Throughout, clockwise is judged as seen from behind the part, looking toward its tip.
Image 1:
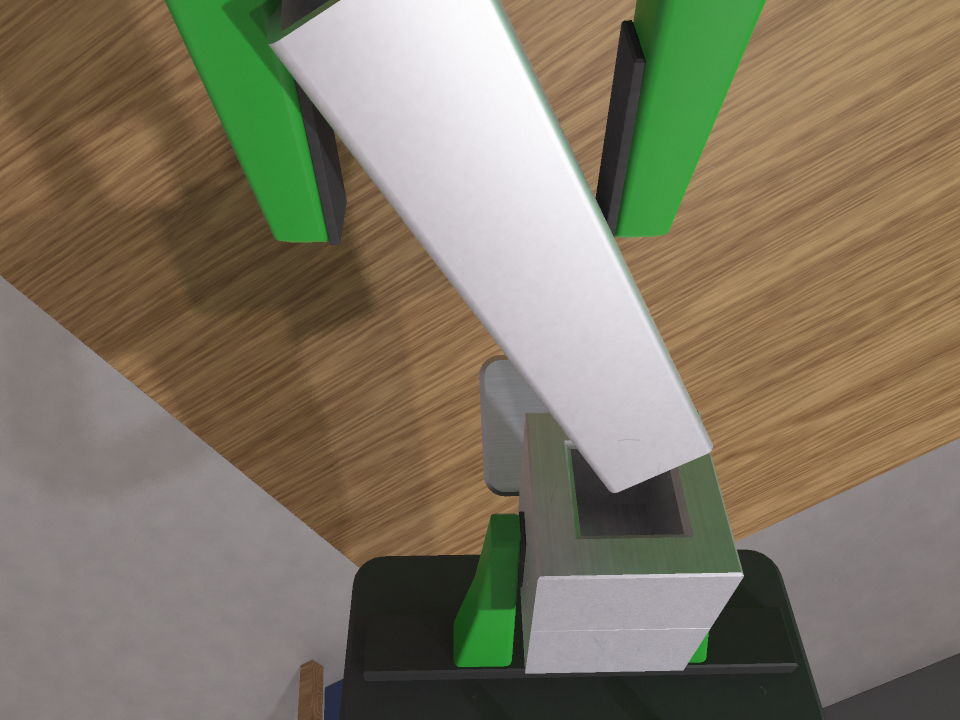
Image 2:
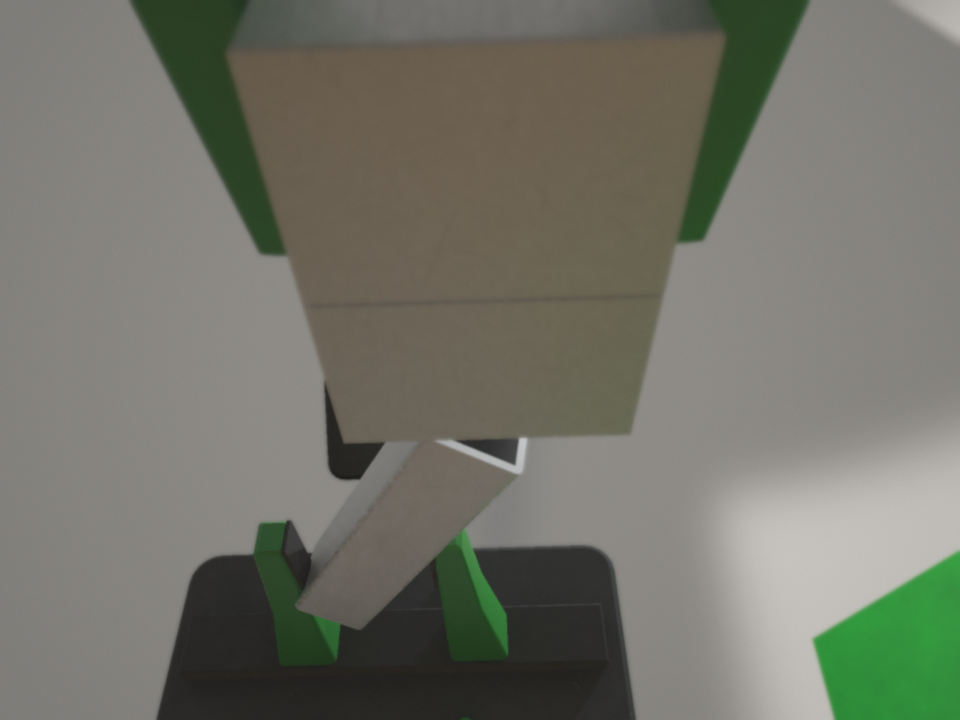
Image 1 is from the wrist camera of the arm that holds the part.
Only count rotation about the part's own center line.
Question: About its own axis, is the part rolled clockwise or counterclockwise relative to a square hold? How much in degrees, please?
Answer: counterclockwise, 10.6°
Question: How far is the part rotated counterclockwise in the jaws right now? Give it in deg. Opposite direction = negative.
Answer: 10.6
